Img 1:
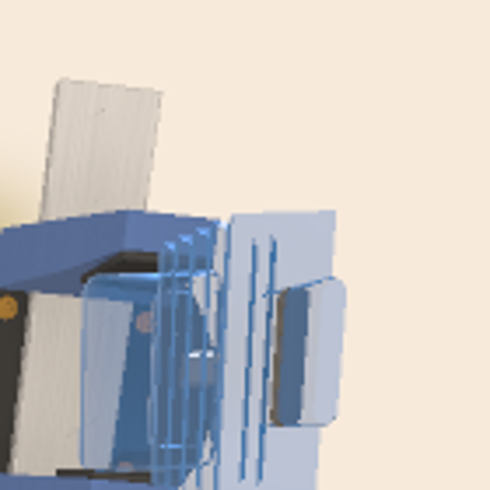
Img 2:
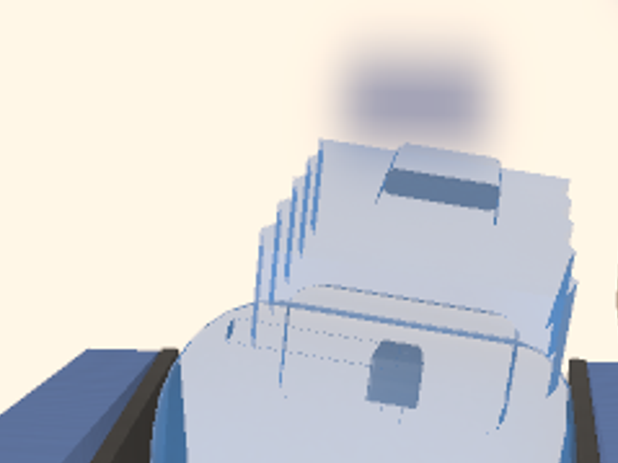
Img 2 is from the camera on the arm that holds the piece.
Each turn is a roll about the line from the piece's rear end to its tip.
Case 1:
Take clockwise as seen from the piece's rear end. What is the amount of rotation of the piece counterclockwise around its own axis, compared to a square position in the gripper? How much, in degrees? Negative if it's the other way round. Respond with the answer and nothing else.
-7.6
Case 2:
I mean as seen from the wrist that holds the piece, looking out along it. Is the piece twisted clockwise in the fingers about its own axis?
yes
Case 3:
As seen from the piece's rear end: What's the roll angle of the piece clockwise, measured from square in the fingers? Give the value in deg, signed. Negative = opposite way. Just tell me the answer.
+7.6
